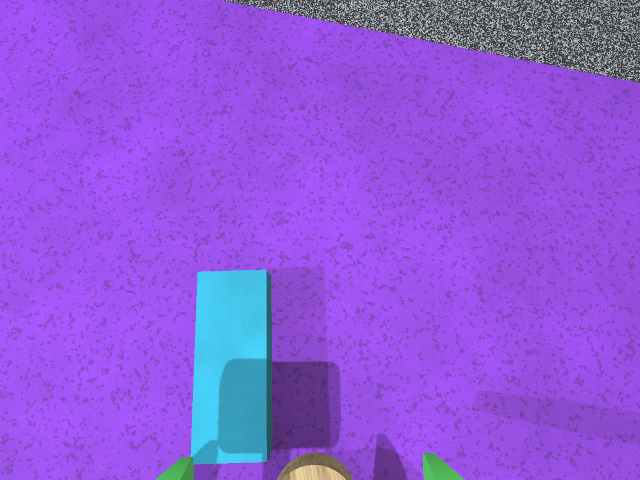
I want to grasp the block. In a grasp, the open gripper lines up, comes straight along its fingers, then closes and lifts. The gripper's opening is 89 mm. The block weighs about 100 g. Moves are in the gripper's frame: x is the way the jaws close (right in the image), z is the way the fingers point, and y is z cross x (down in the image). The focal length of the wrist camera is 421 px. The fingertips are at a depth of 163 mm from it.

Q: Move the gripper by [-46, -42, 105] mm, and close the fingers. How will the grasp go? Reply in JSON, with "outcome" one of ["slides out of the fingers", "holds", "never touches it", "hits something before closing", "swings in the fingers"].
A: {"outcome": "holds"}

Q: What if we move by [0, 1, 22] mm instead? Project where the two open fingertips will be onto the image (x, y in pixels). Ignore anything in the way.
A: [208, 436] and [410, 432]
